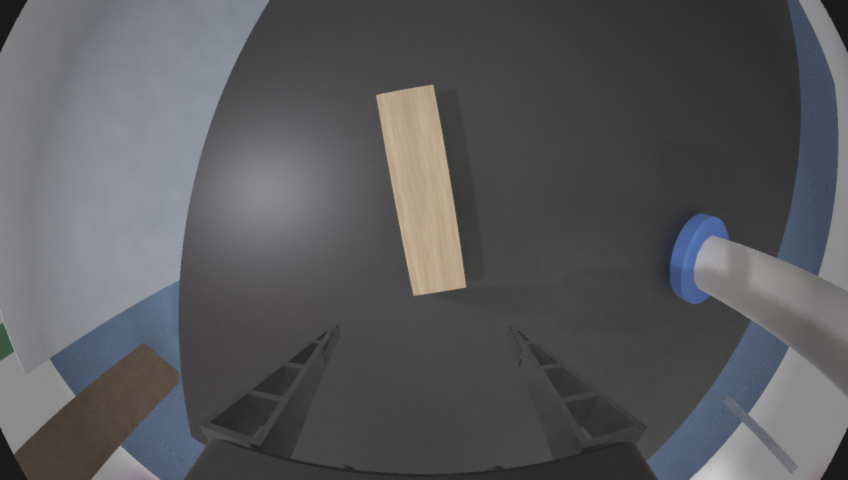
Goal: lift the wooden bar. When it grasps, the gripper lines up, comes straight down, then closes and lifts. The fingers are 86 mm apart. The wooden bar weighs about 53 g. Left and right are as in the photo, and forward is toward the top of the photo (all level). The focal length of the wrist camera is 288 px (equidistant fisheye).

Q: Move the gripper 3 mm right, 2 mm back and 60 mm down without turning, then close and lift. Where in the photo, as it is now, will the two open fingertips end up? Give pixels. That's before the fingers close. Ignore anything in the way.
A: (367, 289) and (489, 289)

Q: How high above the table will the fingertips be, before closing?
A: 8 mm

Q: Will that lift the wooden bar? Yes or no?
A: No
